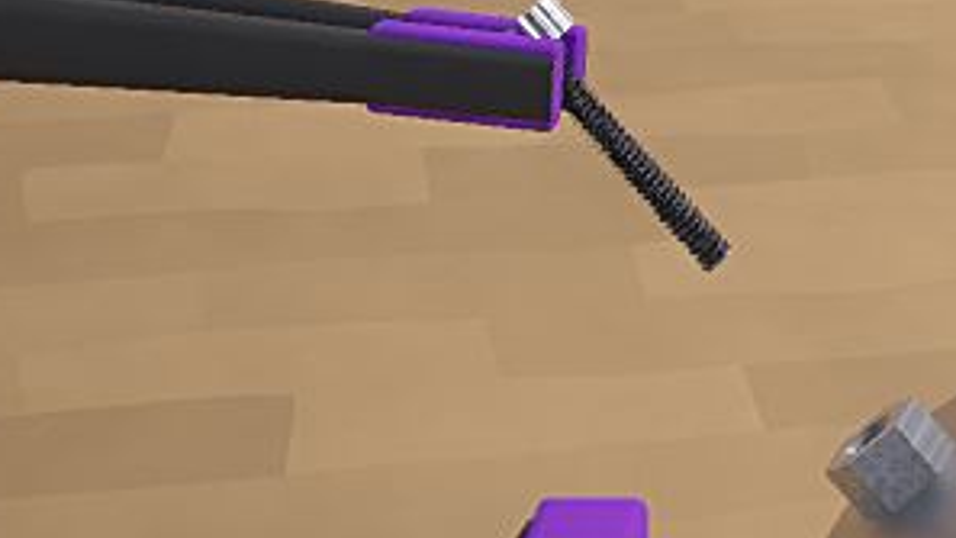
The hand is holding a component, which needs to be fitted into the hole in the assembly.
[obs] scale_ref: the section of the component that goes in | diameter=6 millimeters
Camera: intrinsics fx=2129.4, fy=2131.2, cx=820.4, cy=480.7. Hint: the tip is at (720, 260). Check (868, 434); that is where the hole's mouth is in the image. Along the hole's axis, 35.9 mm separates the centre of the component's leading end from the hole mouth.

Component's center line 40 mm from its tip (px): (535, 53)
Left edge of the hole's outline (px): (850, 450)
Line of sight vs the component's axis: 82°
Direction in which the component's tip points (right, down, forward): [0.65, 0.72, 0.24]
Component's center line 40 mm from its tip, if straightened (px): (537, 51)
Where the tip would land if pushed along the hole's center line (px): (876, 439)
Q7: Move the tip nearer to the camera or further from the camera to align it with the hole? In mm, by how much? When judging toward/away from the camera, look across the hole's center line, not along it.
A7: Unclear from this view: probably between 1.0 mm further and 12.0 mm further. A closer look or another angle would help.
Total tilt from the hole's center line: 3°
